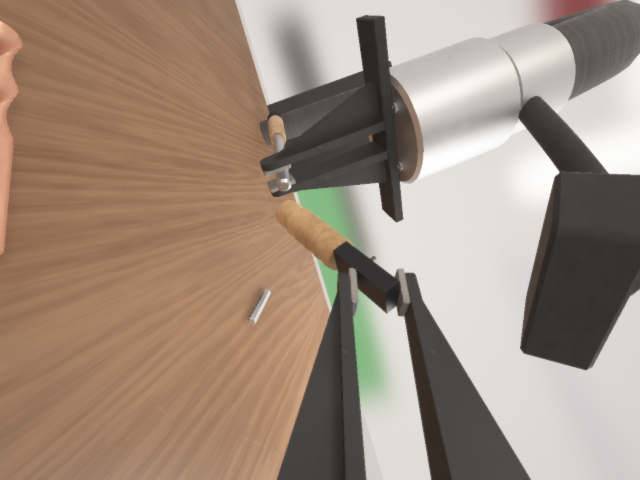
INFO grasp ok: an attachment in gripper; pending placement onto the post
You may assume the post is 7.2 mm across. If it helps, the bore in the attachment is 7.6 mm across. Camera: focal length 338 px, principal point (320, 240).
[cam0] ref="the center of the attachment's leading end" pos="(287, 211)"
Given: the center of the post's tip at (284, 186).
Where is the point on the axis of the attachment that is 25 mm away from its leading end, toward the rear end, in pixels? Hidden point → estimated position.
(318, 237)

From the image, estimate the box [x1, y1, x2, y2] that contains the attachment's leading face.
[275, 199, 298, 223]

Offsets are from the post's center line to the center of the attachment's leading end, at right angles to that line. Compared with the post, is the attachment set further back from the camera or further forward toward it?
Further back

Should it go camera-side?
Yes.

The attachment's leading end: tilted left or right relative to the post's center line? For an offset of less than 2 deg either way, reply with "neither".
left

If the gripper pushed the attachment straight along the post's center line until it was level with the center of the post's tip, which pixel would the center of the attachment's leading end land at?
(284, 192)
